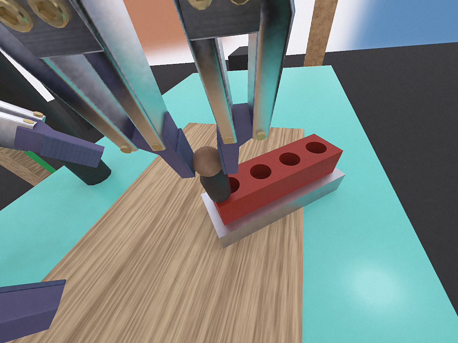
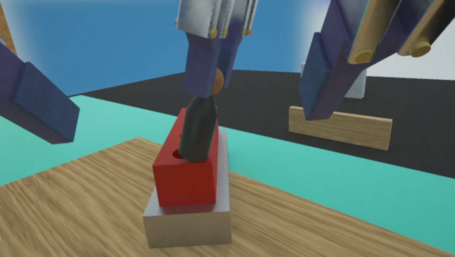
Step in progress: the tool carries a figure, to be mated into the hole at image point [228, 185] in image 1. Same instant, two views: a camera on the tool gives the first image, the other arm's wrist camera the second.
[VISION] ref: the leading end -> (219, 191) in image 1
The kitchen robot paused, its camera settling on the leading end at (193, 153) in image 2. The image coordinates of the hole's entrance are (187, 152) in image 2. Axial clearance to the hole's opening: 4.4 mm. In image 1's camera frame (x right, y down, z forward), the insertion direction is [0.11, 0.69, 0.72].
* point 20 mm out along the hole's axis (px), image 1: (226, 172)
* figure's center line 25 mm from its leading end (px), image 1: (215, 182)
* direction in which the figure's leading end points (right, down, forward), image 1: [0.07, 0.44, 0.89]
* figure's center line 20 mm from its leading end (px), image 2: (197, 131)
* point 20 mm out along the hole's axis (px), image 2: (184, 130)
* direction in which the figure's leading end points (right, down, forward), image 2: [-0.22, 0.88, 0.42]
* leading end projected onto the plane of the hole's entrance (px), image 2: (193, 158)
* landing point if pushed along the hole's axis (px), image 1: (220, 194)
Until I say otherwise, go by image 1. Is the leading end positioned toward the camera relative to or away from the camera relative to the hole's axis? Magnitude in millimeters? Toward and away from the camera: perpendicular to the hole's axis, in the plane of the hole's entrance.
toward, 9.6 mm
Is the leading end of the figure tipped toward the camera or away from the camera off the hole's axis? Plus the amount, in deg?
away, 18°
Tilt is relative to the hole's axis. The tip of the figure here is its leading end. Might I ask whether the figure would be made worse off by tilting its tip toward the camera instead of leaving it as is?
No
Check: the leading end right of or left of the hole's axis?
left
